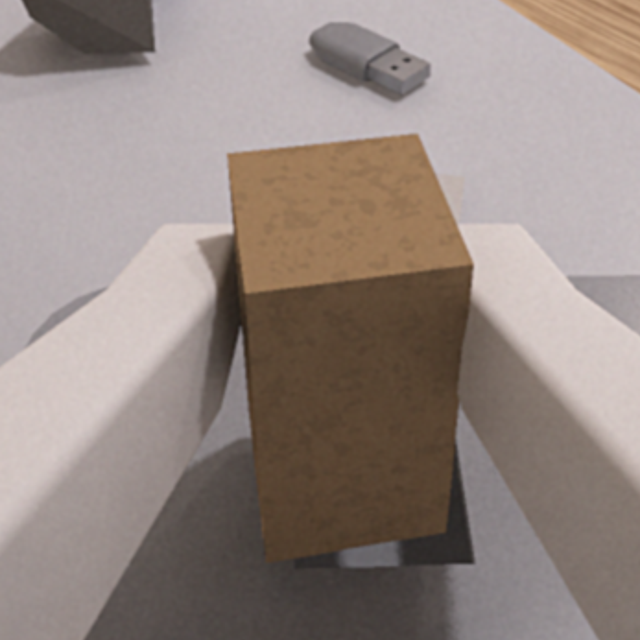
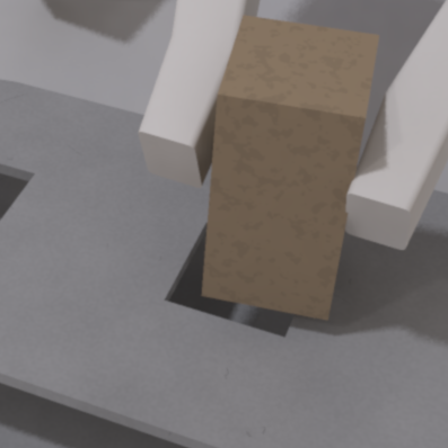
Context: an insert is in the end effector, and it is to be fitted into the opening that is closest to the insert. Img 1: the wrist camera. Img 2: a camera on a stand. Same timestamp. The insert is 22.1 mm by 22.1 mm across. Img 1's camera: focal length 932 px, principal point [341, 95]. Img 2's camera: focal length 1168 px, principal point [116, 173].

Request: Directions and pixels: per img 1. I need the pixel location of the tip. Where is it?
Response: [341, 468]
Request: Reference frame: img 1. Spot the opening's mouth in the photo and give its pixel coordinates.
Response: [378, 484]
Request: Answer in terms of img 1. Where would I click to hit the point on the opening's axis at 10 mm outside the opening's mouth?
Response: [381, 437]
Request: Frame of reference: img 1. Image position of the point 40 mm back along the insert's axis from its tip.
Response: [341, 236]
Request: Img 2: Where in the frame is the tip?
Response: [274, 263]
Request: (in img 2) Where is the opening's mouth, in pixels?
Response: [243, 276]
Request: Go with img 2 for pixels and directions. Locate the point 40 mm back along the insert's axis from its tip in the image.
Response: [298, 86]
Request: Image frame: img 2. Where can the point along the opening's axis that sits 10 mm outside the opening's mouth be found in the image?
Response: [247, 237]
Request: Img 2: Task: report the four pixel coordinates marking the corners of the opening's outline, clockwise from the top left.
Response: [206, 222], [319, 254], [285, 337], [164, 300]
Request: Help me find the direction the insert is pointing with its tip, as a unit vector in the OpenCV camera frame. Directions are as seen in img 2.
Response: [0.00, 0.75, 0.66]
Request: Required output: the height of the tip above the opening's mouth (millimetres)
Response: 5 mm
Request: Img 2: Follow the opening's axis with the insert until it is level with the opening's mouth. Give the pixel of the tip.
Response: [271, 282]
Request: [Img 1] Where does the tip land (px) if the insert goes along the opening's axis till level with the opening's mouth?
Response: [340, 489]
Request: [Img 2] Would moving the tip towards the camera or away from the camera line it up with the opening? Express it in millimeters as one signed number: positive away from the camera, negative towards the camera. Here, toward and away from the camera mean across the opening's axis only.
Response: 1
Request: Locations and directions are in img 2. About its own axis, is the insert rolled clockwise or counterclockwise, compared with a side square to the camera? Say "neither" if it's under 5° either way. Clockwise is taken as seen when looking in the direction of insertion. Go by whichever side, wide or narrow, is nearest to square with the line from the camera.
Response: neither
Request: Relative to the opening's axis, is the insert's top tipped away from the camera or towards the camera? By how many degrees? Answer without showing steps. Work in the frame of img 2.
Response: Towards, 1.0°
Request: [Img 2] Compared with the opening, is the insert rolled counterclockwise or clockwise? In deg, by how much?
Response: Counterclockwise, 8.3°
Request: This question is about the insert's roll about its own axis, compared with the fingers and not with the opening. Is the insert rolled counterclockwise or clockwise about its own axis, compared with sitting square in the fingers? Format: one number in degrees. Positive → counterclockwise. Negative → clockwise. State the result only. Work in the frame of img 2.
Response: 10.2
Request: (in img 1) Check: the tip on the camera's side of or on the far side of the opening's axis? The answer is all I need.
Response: Camera's side
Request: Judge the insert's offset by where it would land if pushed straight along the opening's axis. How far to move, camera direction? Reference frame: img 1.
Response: 1 mm away from the camera.
